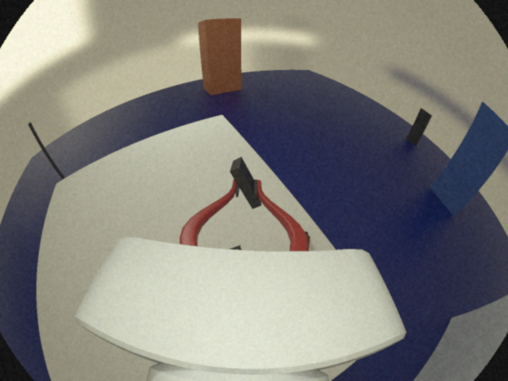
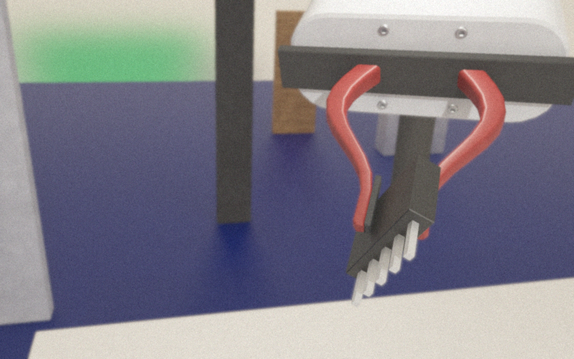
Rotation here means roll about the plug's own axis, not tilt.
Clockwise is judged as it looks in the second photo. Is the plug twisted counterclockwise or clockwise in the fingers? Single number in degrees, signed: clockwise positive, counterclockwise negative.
30
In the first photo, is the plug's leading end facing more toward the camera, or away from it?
away
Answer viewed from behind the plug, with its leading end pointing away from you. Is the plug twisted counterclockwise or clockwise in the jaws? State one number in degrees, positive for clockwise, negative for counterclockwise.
-30
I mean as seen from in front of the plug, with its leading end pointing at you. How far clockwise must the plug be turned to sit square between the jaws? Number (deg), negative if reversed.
-30
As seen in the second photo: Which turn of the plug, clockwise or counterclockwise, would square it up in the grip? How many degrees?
counterclockwise, 30 degrees
